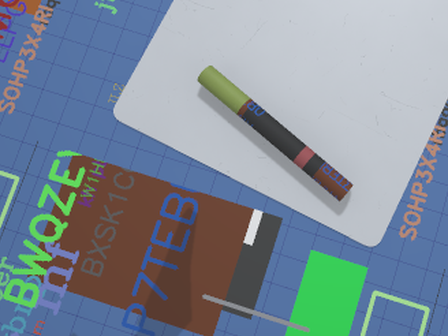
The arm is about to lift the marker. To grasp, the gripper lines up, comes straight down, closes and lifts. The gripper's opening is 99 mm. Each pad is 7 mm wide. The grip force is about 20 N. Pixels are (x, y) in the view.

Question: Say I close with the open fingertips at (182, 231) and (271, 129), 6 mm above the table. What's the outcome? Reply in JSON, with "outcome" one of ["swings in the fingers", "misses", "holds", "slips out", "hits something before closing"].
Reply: {"outcome": "hits something before closing"}
